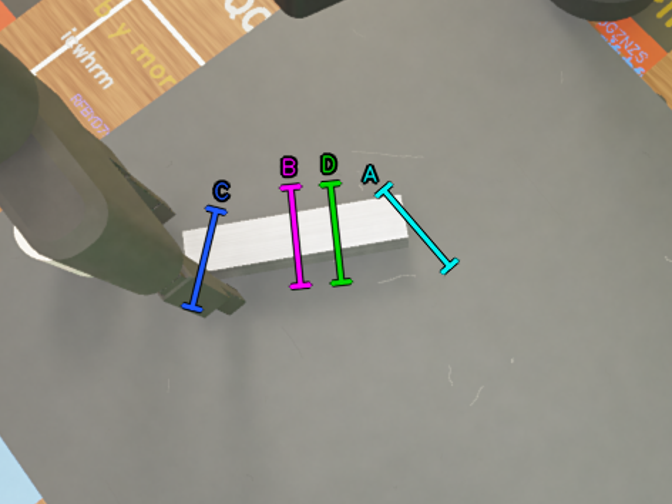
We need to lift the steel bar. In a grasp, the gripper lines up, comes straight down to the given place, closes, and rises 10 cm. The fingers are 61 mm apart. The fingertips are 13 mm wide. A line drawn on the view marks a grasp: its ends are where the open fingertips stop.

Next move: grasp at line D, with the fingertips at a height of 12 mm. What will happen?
It's held firmly, and lifts cleanly.
